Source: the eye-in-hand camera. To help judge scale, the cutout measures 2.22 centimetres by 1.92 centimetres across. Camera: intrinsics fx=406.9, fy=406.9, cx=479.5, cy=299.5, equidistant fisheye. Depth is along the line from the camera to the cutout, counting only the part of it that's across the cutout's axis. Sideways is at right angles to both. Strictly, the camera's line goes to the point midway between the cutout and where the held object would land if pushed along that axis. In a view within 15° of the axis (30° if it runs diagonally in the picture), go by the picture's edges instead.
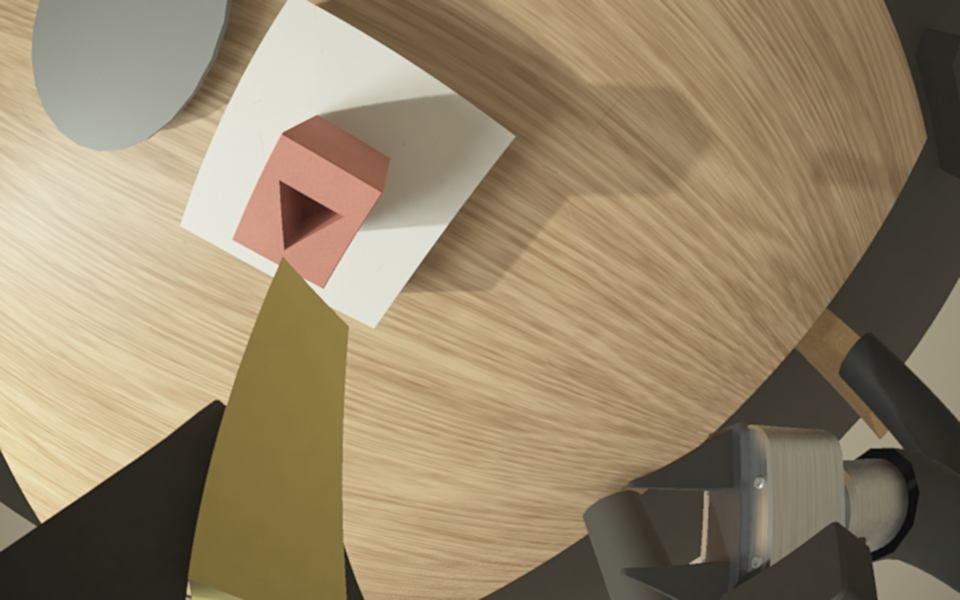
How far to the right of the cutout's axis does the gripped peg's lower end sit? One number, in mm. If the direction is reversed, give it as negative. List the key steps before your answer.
Tip at (295, 308), cutout at (301, 216)
Gap along the axis ≈ 41.9 mm
Pushed straight in, it lands at (328, 230)
Its miss has a component of 30.5 px to the right
Scale that way ≈ 3.33 px/mm
Offset = 30.5 / 3.33 = 9.2 mm
Answer: 9.2

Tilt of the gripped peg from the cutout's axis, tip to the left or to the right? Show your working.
Tip at (295, 308)
50 mm back along its center line: (250, 545)
If it were straight, that would be at (226, 539)
The difference has a component of 24.2 px to the right
At about 8.29 px/mm, that's 24.2 / 8.29 = 2.9 mm
Its tail end leans asin(2.9 / 50) = 3° that way, so its tip points to the left
Answer: Left

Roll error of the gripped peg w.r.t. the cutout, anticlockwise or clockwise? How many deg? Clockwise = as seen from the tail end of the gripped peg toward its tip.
Clockwise, 23°
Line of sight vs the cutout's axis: 24°
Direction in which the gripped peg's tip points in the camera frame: [-0.21, -0.54, 0.81]
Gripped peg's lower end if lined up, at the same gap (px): (256, 289)
